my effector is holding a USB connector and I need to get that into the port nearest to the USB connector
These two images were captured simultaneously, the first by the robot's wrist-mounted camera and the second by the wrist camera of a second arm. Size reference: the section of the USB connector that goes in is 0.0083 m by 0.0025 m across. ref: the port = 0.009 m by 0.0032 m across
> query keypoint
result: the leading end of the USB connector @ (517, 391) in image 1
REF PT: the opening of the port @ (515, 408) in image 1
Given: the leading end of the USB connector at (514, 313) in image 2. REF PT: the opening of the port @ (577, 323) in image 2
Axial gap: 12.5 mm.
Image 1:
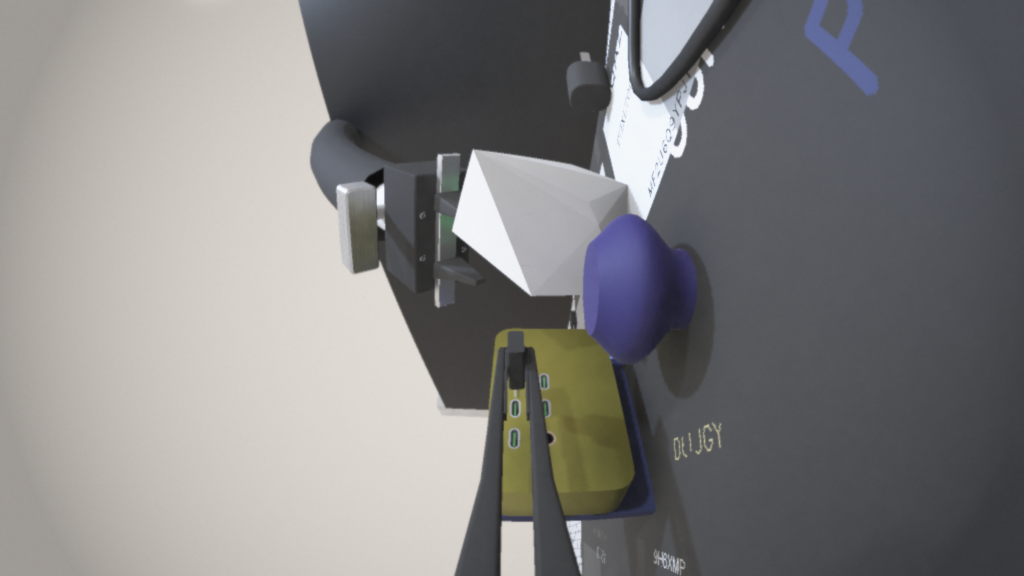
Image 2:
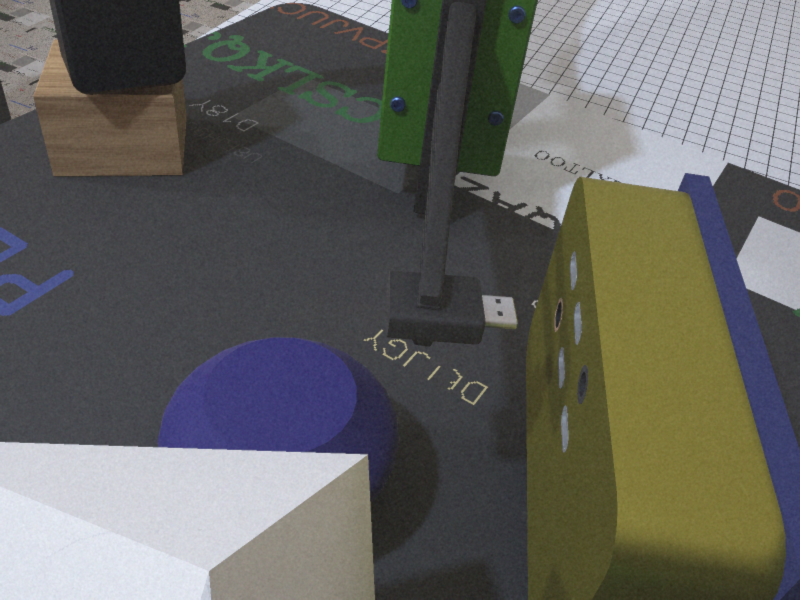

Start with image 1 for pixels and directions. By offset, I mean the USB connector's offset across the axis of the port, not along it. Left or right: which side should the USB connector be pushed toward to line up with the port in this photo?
left
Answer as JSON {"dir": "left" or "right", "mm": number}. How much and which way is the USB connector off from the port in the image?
{"dir": "right", "mm": 0.9}
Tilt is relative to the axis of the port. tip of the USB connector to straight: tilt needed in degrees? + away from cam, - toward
+7°
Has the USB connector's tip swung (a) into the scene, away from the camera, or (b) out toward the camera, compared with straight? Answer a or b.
b
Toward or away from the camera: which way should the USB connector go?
Away from the camera
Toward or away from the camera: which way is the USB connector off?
Toward the camera
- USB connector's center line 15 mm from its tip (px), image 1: (516, 363)
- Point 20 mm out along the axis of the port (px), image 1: (514, 377)
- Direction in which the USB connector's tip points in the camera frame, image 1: [0.03, 0.90, 0.44]
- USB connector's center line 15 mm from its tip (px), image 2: (440, 307)
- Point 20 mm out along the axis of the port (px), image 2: (477, 307)
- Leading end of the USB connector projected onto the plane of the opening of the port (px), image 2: (576, 322)
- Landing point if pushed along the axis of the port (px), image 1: (517, 410)
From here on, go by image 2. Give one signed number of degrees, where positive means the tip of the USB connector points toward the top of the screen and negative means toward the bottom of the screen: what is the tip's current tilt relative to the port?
4
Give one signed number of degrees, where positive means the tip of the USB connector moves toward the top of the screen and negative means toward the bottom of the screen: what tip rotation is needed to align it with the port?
-4
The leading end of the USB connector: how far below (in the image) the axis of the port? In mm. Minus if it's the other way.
0.0
